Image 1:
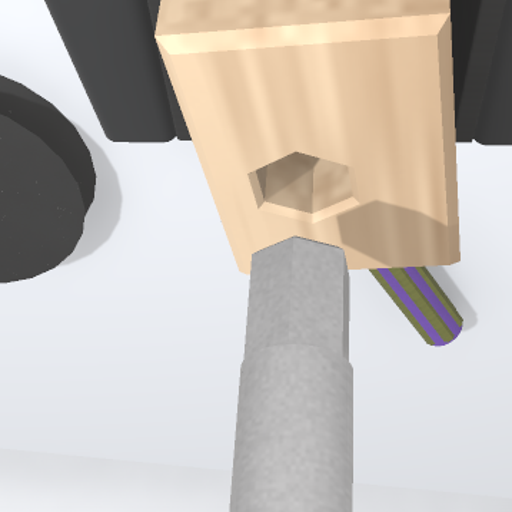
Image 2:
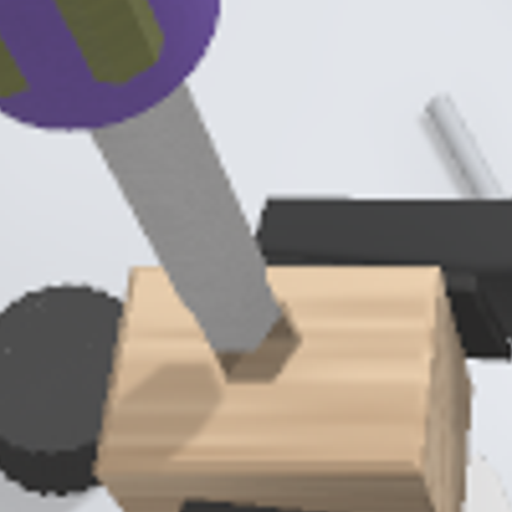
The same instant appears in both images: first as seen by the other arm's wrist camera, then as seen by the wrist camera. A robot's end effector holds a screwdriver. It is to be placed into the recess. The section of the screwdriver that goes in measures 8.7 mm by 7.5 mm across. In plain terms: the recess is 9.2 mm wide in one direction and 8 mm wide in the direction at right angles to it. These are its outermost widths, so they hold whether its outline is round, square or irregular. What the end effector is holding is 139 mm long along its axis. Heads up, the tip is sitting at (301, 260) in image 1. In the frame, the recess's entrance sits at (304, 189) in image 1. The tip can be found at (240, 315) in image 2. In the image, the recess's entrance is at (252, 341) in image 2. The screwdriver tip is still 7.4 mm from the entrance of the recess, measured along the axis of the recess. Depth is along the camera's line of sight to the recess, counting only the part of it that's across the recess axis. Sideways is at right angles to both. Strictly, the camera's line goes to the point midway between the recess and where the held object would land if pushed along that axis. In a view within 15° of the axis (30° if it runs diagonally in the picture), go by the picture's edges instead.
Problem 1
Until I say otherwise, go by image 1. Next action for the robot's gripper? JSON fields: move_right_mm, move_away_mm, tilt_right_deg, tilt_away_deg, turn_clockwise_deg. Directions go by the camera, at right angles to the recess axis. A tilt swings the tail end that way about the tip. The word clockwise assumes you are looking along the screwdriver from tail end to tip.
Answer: {"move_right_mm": 0.0, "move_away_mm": 0.0, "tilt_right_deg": 0, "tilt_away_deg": 0, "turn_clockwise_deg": 0}
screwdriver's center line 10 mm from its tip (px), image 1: (297, 371)
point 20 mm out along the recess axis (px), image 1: (295, 403)
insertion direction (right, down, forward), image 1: [0.03, -0.79, 0.61]
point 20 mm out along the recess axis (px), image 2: (216, 267)
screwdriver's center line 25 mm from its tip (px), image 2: (190, 215)
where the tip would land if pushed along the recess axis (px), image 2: (252, 341)
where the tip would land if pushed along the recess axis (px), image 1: (304, 189)
